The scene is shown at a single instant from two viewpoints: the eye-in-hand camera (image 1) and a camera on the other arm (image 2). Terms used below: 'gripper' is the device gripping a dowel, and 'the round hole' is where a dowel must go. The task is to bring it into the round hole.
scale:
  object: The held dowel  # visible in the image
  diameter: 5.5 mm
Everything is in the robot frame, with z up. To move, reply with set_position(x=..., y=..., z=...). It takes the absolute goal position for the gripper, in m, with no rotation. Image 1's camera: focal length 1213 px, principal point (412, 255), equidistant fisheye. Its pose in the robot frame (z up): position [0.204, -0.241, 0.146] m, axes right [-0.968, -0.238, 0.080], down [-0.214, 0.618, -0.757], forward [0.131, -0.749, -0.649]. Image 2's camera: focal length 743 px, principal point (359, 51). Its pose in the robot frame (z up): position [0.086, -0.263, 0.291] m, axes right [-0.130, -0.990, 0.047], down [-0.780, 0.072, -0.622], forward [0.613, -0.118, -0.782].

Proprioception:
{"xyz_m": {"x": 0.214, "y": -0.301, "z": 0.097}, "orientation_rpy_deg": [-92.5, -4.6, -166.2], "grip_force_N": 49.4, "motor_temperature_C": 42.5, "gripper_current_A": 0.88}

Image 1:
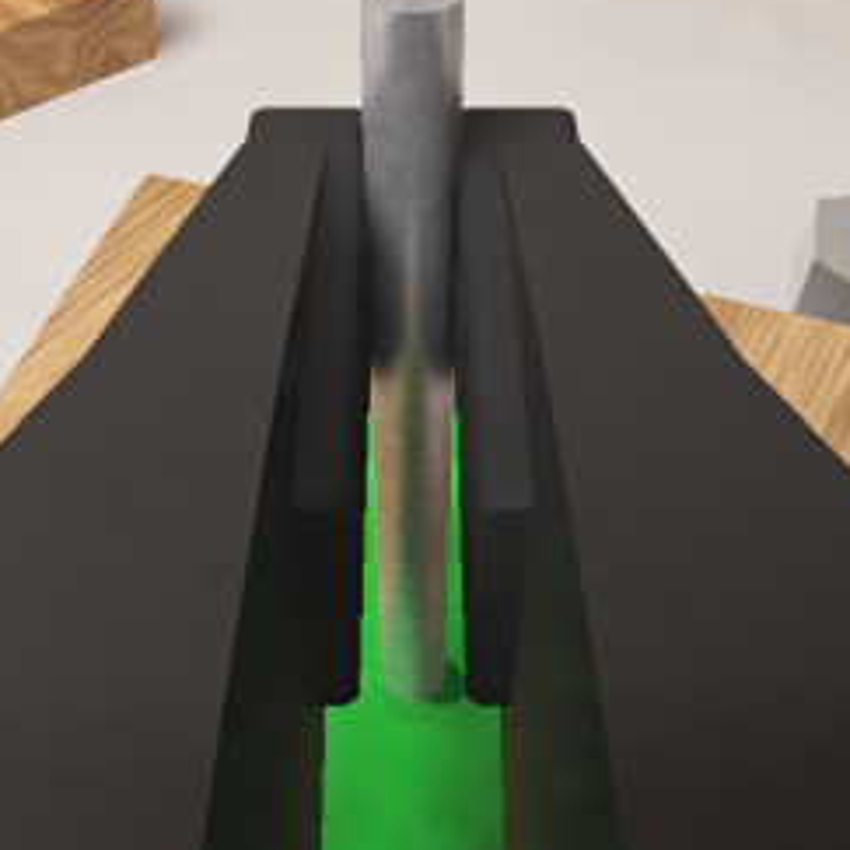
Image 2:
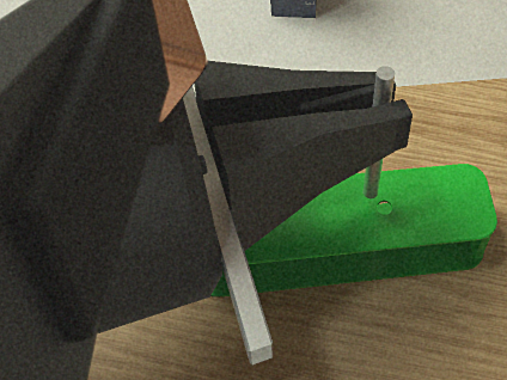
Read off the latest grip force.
49.4 N
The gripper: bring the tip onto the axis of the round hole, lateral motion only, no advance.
set_position(x=0.212, y=-0.306, z=0.097)
